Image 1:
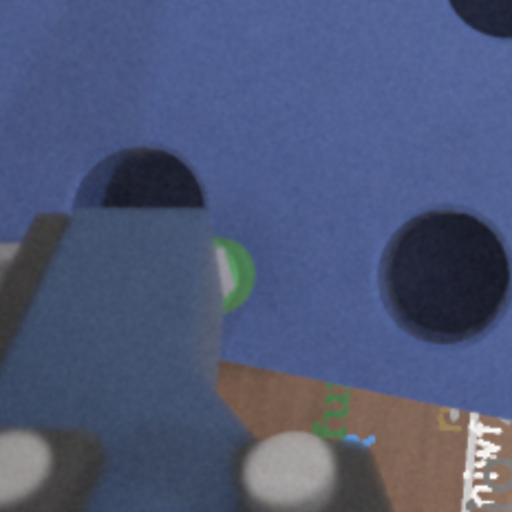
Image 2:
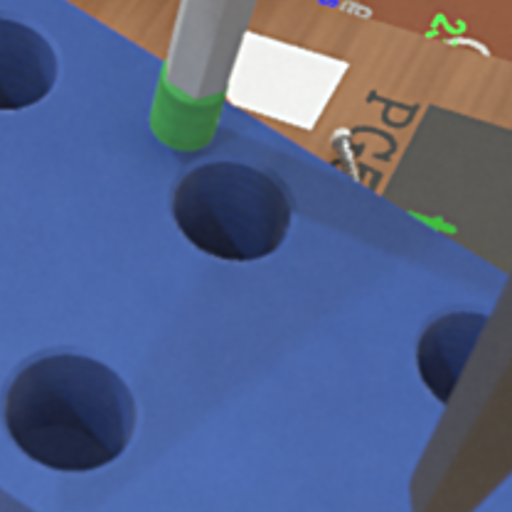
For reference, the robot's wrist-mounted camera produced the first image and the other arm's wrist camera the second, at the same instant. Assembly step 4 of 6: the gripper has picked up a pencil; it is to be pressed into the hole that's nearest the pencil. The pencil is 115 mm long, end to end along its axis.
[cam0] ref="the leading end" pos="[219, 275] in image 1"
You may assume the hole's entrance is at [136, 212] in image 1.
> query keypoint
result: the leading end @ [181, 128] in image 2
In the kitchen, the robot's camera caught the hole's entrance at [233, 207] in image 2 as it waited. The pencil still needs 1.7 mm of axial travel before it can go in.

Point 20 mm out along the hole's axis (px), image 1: [85, 208]
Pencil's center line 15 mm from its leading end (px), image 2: [203, 52]
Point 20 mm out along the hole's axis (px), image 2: [267, 111]
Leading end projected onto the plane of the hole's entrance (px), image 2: [179, 136]
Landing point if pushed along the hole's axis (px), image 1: [222, 274]

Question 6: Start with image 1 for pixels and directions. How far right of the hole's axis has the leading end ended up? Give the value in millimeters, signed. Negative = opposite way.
+11.7

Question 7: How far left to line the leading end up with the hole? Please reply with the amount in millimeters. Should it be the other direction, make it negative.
+11.7

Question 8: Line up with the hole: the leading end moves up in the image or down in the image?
Up

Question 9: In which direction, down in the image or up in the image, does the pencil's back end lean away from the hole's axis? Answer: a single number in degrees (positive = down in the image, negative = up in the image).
+0.4

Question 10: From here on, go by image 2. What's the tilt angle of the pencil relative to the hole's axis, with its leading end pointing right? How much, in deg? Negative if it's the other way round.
-1.1
